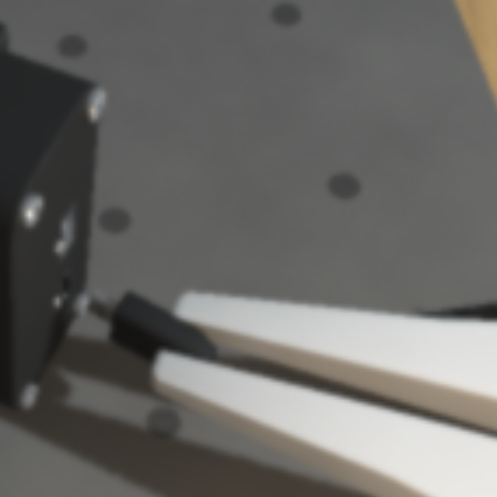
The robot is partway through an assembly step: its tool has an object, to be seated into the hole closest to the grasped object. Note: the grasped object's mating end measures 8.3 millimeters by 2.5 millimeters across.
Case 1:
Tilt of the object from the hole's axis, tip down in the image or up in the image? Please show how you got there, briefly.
Tip at (90, 300)
20 mm back along its center line: (169, 342)
If it were straight, that would be at (174, 333)
The difference has a component of 10.1 px down in the image
At about 4.64 px/mm, that's 10.1 / 4.64 = 2.2 mm
Its rear end leans asin(2.2 / 20) = 6° that way, so its tip points up in the image
Answer: Up
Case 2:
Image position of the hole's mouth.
(64, 287)
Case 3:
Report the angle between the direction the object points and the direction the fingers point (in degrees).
13°
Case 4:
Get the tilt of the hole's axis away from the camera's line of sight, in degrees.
77°
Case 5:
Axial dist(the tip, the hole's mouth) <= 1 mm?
No
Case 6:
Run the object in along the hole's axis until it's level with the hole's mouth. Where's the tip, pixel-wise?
(64, 289)
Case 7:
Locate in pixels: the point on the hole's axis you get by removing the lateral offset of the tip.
(91, 297)
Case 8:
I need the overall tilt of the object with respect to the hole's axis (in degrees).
6°
